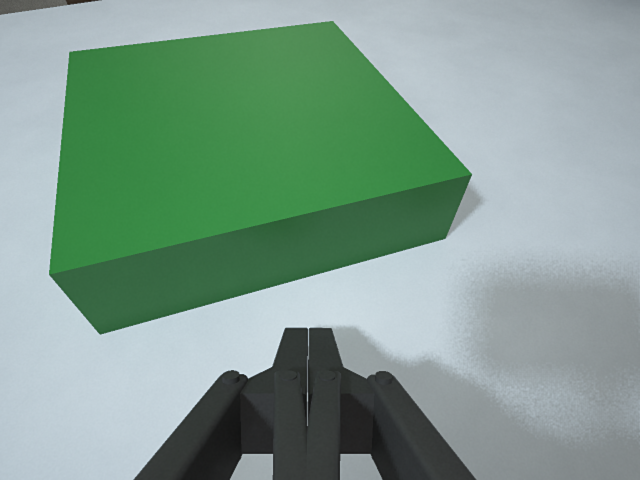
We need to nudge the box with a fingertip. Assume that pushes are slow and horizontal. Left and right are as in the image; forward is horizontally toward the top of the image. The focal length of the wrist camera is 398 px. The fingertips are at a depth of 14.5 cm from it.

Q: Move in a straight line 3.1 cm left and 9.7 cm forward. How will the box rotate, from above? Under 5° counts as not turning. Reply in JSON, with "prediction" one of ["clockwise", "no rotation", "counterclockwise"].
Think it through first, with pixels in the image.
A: The push goes from (308, 350) to (252, 173).
In the image, it goes mostly up.
The center of mass is at (245, 139). Projected to the push's height, it's at (246, 148).
The push's line passes through the center of mass.
Pushing up, through the center of mass, slides it with almost no turn.
Answer: {"prediction": "no rotation"}

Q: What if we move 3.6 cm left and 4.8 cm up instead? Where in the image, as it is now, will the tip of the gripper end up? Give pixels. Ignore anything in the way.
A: (177, 271)

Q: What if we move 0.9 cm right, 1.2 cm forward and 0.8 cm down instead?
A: (331, 332)

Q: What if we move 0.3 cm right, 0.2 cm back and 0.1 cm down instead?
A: (316, 356)
